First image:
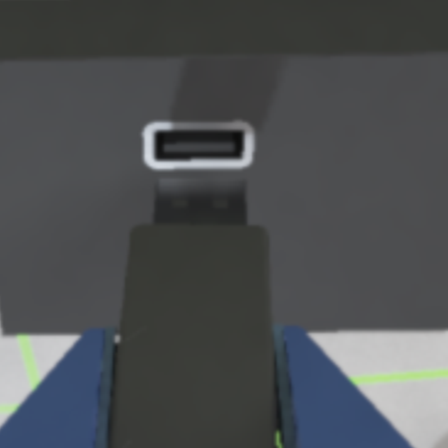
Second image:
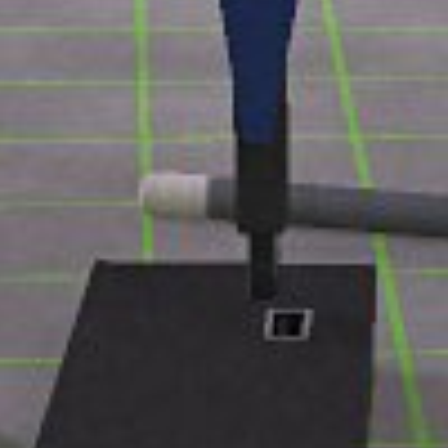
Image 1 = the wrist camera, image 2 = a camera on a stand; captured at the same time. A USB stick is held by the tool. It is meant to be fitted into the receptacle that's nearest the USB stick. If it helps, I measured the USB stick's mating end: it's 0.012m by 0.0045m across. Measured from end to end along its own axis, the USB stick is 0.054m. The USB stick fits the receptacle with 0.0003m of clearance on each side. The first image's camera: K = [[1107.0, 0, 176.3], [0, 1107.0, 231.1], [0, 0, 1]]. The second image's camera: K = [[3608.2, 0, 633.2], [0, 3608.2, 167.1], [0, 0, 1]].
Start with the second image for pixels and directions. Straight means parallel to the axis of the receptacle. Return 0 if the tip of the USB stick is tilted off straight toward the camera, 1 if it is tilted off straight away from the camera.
0
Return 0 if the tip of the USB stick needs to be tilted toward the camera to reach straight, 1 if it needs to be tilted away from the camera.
1
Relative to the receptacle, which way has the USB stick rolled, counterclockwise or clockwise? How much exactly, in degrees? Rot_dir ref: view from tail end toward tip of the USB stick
0°
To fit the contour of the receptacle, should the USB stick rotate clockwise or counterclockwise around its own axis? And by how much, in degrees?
0°
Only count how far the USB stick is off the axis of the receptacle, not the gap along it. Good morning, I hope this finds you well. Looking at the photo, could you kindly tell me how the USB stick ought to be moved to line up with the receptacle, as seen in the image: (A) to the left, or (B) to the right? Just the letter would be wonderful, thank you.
B
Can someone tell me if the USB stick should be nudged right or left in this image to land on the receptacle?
It should be nudged right.
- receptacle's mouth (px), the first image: [198, 145]
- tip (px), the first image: [201, 191]
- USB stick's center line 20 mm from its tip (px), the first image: [198, 289]
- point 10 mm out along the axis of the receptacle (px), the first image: [199, 186]
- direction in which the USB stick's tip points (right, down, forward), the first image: [0.04, -0.62, 0.79]
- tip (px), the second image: [265, 291]
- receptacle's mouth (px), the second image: [287, 323]
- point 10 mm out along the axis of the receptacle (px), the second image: [287, 266]
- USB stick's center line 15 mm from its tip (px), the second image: [263, 203]
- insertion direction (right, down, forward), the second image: [-0.03, 0.96, 0.29]
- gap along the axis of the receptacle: 5.7 mm
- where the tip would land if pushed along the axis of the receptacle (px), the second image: [265, 323]
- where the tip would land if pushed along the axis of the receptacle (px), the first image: [200, 167]
